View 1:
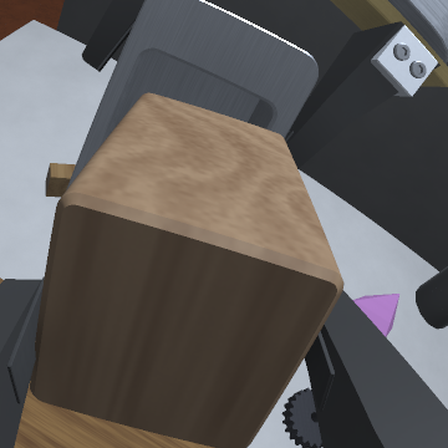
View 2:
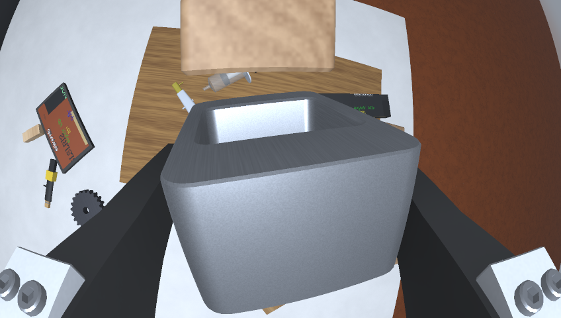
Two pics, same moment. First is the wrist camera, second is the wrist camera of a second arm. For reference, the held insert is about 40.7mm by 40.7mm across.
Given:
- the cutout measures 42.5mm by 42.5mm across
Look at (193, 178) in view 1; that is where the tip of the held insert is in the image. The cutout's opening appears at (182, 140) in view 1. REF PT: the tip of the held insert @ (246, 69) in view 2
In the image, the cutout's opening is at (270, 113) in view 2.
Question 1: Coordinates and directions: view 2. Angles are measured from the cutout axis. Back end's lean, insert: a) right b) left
a
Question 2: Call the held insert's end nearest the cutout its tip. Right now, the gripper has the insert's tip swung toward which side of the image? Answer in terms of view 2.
Left
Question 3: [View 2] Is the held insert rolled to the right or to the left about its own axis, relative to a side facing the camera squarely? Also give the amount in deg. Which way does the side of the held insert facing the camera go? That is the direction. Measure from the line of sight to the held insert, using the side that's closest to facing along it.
14.1 degrees right
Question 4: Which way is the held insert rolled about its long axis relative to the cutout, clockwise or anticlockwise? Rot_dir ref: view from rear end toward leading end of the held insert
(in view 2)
Anticlockwise
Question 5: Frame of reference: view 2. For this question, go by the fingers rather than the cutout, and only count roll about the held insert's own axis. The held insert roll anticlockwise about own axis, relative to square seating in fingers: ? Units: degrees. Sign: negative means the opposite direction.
-14.8
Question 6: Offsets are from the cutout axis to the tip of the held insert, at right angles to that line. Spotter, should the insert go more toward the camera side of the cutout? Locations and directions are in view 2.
Yes
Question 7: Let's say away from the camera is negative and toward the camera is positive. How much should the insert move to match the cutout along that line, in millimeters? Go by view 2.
+4.6 mm
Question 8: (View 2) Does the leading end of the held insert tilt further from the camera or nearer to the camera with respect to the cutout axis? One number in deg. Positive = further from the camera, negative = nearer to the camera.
-1.5
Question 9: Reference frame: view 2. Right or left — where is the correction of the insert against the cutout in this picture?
Right
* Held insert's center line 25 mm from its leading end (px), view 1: (187, 215)
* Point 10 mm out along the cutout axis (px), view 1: (182, 150)
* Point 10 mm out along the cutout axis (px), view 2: (268, 81)
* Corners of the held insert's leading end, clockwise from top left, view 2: (184, 71), (281, 67), (332, 72), (186, 75)
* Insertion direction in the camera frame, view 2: [0.06, 0.92, 0.40]
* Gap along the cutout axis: 1.38 cm
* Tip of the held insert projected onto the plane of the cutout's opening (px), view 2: (250, 111)
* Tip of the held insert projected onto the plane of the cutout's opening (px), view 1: (192, 162)
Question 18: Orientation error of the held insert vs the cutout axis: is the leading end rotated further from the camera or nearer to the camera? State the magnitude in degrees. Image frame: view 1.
1.1 degrees further
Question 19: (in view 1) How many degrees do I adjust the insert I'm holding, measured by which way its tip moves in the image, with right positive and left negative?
-4.2°
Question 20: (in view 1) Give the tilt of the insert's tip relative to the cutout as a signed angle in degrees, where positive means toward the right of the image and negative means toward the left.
+4.2°
